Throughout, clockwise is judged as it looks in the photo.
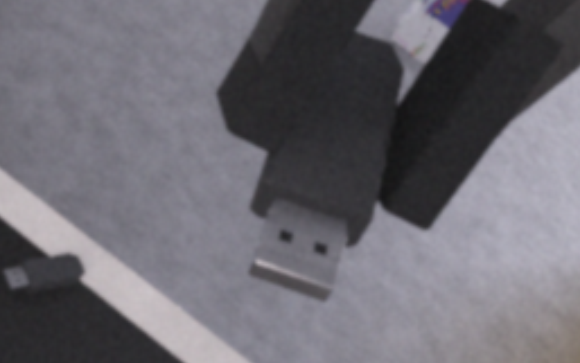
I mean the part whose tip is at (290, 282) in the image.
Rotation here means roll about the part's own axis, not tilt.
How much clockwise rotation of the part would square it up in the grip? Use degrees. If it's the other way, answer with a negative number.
19
